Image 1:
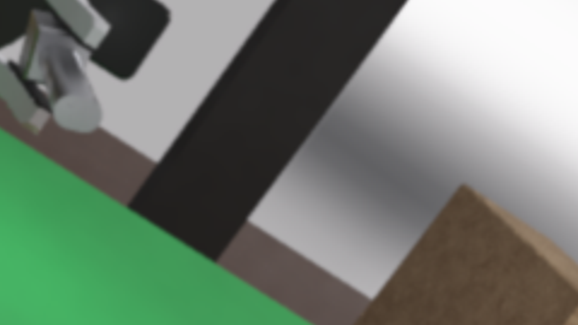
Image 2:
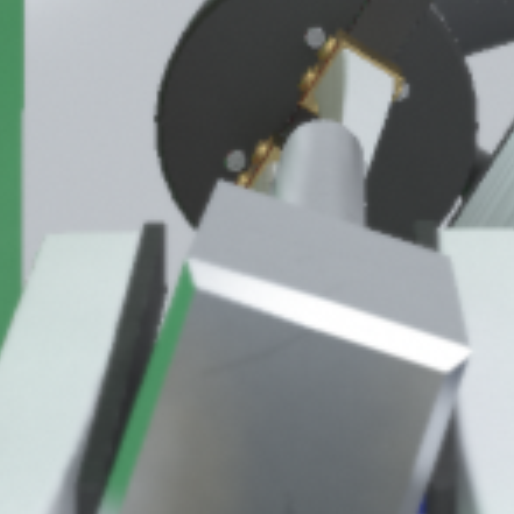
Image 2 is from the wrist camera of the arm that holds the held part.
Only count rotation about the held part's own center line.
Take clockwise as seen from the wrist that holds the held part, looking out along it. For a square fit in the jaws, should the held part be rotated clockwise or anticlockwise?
anticlockwise
